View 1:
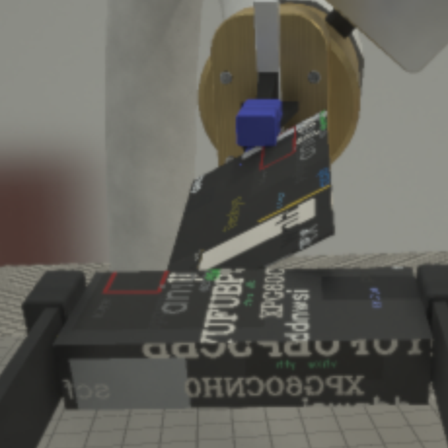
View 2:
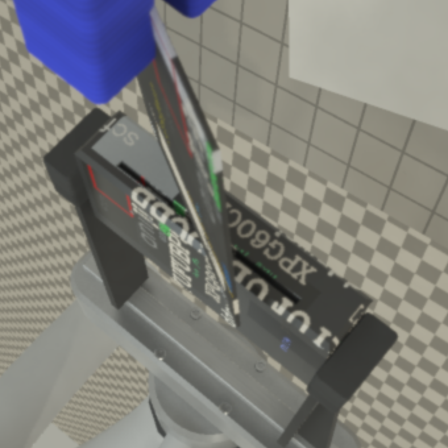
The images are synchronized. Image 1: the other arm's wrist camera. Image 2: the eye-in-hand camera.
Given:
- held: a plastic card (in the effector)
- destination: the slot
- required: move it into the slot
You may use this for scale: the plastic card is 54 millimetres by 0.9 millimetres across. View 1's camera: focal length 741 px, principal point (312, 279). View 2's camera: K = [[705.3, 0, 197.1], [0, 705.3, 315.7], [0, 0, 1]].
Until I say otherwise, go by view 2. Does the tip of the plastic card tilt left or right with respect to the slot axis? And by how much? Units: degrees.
4 degrees right
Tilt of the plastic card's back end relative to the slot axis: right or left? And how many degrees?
4 degrees left
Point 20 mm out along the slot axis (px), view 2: (205, 188)
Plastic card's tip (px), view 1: (240, 278)
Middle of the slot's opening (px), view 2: (205, 229)
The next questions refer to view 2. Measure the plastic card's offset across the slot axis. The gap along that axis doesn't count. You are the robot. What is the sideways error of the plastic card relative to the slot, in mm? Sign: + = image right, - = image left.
-2.6 mm
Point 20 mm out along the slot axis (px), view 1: (256, 251)
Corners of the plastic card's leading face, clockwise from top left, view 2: (153, 130), (156, 129), (238, 320), (234, 322)
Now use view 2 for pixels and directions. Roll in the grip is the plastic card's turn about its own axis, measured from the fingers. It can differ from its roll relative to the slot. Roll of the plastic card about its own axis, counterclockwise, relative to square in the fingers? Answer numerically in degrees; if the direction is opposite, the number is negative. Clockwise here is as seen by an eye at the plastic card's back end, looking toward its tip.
-28
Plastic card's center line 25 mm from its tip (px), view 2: (182, 176)
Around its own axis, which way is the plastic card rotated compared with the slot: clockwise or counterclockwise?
Clockwise
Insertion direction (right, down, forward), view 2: [0.01, 0.31, 0.95]
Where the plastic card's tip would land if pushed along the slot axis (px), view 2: (194, 224)
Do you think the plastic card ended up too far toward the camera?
No
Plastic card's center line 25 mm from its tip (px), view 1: (246, 231)
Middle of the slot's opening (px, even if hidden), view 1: (251, 283)
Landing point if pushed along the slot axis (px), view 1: (239, 281)
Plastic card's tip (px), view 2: (194, 222)
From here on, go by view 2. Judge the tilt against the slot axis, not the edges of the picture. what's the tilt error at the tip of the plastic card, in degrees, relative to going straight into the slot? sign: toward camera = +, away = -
-5°
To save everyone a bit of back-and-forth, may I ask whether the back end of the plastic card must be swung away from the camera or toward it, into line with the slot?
Away
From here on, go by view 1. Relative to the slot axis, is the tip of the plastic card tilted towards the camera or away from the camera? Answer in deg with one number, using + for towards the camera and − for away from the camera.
-6
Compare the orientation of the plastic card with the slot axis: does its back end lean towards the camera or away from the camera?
Towards
